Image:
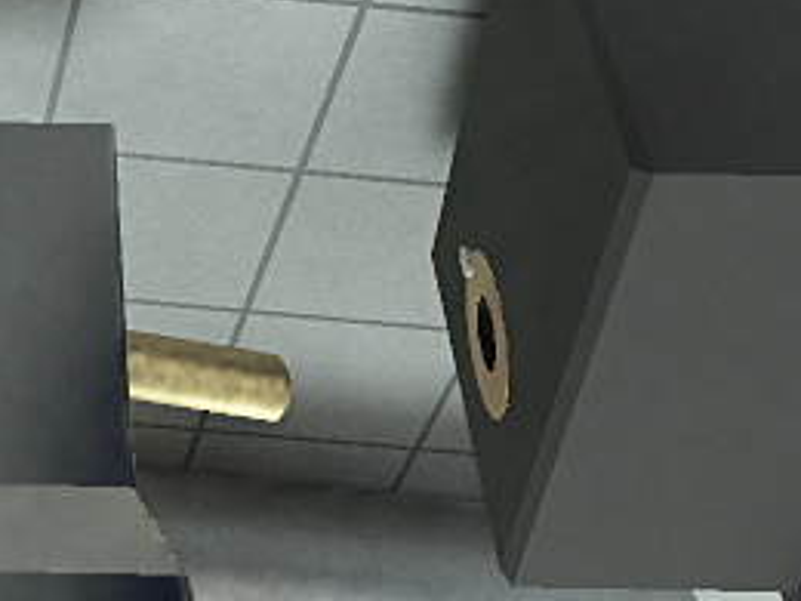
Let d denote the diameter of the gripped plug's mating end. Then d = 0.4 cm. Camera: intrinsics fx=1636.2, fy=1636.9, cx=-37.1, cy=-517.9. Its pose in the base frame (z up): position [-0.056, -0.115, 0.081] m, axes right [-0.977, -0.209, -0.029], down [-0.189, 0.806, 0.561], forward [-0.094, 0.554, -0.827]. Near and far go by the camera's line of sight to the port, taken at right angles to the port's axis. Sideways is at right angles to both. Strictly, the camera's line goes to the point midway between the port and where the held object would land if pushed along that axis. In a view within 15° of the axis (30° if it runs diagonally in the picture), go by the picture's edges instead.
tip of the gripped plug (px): (283, 388)
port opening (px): (486, 333)
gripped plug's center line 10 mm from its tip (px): (141, 365)
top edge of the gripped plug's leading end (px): (284, 365)
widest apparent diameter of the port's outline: 78 px
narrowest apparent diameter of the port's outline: 16 px
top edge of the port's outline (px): (481, 294)
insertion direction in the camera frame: [1.00, -0.01, -0.04]
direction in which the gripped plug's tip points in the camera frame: [0.97, 0.21, 0.10]
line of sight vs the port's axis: 77°
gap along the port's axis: 14 mm
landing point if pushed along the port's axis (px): (499, 391)

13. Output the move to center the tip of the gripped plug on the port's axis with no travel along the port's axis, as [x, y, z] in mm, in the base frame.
[0.1, -0.3, -3.8]

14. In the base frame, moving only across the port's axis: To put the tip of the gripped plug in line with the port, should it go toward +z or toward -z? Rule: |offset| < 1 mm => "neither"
-z

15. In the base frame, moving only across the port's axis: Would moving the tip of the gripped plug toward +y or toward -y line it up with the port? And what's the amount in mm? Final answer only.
0 mm

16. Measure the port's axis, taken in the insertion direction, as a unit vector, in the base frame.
[-0.97, -0.24, 0.00]

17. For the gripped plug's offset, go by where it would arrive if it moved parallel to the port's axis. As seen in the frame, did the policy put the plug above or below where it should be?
Below

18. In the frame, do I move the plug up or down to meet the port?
up

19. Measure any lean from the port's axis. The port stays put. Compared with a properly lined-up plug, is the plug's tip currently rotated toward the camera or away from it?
The tip is rotated 14° away from the camera.

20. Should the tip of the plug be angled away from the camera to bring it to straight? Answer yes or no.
no

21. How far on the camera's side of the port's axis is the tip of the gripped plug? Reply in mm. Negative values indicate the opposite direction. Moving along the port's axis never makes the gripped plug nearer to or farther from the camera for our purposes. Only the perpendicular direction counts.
1

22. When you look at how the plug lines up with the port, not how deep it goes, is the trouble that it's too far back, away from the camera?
No
